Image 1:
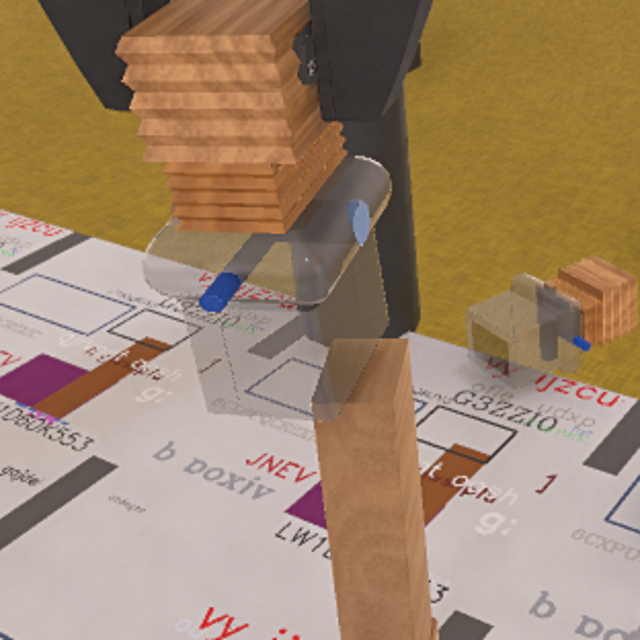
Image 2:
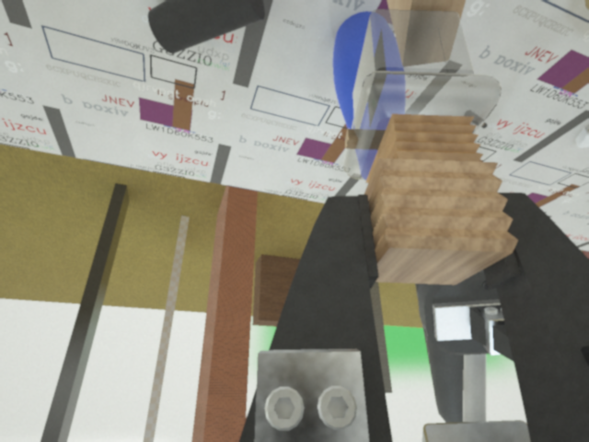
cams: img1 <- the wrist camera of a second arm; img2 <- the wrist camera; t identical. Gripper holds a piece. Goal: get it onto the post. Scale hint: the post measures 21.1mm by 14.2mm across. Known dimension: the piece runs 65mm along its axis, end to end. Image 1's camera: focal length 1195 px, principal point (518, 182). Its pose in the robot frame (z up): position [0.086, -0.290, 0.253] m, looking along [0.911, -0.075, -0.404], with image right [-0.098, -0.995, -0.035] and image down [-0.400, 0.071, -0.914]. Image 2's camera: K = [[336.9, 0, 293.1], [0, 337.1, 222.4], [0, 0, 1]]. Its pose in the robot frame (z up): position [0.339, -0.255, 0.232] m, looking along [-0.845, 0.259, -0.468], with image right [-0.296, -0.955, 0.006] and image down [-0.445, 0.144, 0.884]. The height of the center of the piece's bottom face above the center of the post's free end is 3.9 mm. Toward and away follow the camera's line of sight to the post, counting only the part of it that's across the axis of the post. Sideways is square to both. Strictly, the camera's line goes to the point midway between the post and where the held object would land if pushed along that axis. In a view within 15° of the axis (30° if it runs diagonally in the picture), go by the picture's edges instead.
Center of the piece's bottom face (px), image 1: (302, 364)
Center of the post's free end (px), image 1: (361, 369)
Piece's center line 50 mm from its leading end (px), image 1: (248, 98)
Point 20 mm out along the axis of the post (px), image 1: (351, 269)
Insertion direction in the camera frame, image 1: [0.04, 0.91, 0.40]
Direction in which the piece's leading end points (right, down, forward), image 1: [0.09, 0.89, 0.45]
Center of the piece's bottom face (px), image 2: (399, 59)
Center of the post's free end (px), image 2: (432, 32)
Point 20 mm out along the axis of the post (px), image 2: (447, 79)
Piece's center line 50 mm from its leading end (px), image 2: (419, 208)
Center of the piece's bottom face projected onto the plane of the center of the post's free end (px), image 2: (397, 51)
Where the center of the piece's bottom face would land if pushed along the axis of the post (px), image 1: (304, 383)
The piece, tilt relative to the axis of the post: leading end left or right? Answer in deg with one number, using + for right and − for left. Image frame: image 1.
+3
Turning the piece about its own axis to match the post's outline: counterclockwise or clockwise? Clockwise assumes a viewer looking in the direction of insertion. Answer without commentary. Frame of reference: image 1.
Counterclockwise
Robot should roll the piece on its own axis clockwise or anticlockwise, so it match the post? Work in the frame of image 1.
anticlockwise
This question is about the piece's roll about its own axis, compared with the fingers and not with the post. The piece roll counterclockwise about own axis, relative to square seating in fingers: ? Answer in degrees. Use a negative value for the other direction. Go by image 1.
-1
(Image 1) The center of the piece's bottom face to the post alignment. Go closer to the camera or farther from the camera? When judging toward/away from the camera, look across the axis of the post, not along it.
Farther
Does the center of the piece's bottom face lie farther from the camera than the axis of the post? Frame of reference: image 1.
No
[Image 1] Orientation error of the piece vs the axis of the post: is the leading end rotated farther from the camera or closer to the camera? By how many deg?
Farther, 2°
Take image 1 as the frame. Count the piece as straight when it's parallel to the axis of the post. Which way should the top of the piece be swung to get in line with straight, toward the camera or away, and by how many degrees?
Away from the camera, 2°
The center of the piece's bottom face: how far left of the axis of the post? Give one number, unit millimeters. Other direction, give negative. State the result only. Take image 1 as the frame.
+10
